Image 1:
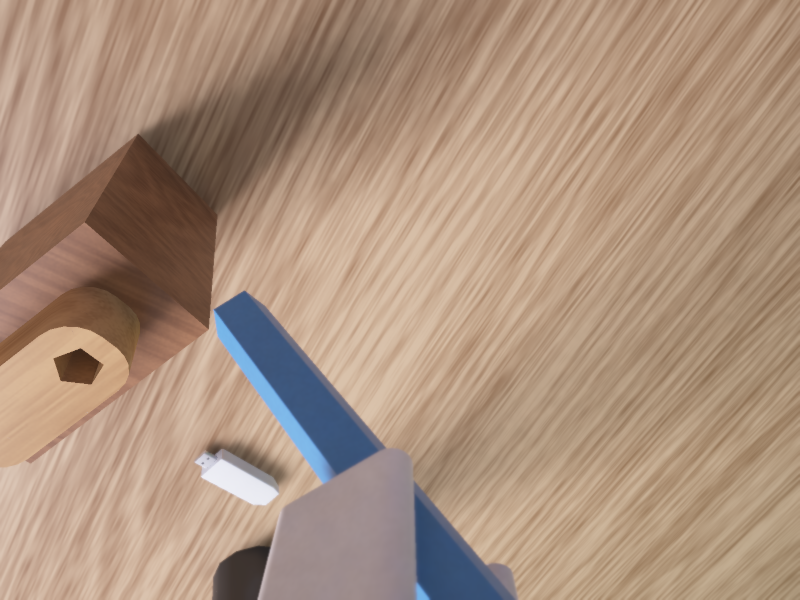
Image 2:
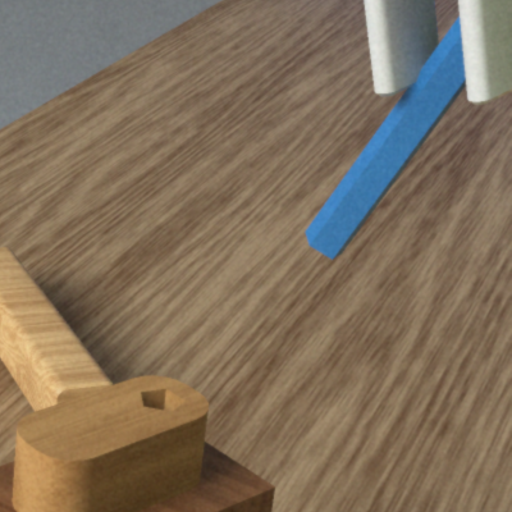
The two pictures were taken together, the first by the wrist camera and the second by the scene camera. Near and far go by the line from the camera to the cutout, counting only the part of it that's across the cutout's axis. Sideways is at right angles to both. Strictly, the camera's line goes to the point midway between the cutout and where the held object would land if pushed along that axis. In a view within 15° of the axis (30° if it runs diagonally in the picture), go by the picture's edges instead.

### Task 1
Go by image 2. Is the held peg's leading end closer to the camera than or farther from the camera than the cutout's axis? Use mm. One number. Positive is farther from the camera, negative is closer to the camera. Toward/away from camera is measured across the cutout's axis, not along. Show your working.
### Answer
Image 2: tip at [322, 245], cutout at [161, 399]
Image 1: tip at [238, 315], cutout at [78, 367]
Let g be the gap along the axis, d the offset away from image 2's camera, and s the offset to the right in image 2
s ≈ 30.5 mm
In image 2 it looks 39.1 mm out along the axis: 0.87 g + 0.49 d - 0.03 s = 39.1
In image 1 it looks -15.4 mm out along the axis: 0.6 g - 0.77 d - 0.22 s = -15.4
Solving: g = 27.5 mm, d = 32.8 mm
Final answer: +32.8

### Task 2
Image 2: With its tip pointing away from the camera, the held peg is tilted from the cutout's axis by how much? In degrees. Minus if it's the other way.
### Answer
+3

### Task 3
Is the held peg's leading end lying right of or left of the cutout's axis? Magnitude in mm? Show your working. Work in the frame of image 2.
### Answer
Tip at [322, 245], cutout at [161, 399]
Gap along the axis ≈ 27.2 mm
Pushed straight in, it lands at [306, 351]
Its miss has a component of 137.0 px right
Scale that way ≈ 4.49 px/mm
Offset = 137.0 / 4.49 = 30.5 mm
Final answer: 30.5 mm right
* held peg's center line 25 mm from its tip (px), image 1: [310, 406]
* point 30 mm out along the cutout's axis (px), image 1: [38, 466]
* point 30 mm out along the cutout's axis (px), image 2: [175, 276]
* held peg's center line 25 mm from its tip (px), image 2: [385, 158]
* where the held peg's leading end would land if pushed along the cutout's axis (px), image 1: [237, 250]

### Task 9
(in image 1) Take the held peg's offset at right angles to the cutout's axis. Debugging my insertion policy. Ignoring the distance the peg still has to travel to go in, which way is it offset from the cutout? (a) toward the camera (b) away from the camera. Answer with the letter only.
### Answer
a

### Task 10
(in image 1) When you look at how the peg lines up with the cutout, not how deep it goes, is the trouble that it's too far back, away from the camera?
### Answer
No

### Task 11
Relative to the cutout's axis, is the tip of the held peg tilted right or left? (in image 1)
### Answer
left

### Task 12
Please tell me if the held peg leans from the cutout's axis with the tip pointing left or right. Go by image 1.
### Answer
left
